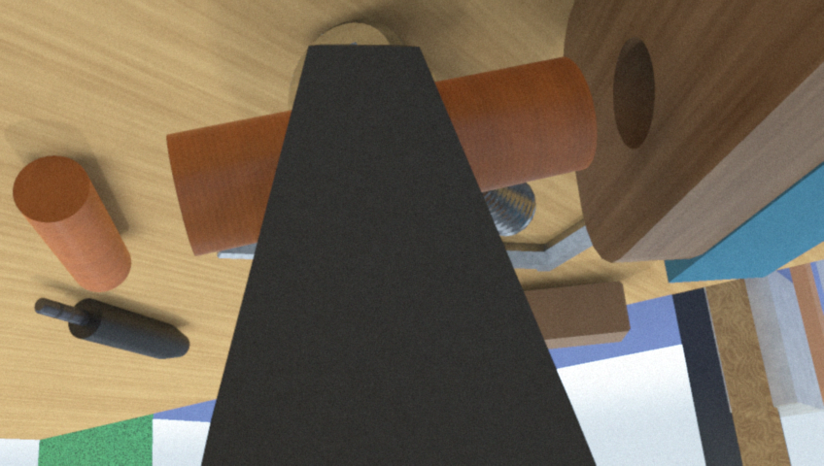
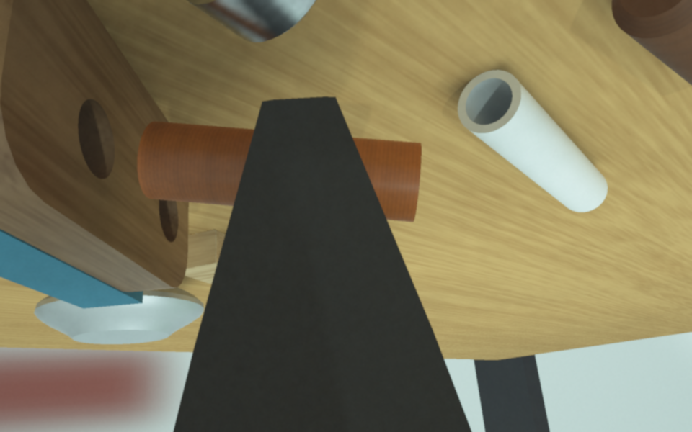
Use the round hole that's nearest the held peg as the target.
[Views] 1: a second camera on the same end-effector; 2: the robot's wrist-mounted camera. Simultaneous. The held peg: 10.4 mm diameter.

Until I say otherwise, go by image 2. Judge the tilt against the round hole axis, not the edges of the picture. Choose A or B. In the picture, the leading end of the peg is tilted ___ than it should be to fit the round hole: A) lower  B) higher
B

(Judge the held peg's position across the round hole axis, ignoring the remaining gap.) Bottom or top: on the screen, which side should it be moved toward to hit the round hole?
top

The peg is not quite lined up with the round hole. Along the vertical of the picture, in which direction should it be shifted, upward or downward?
Upward

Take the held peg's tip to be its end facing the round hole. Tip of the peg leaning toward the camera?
No

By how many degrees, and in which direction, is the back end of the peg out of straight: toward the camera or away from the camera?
5°, toward the camera
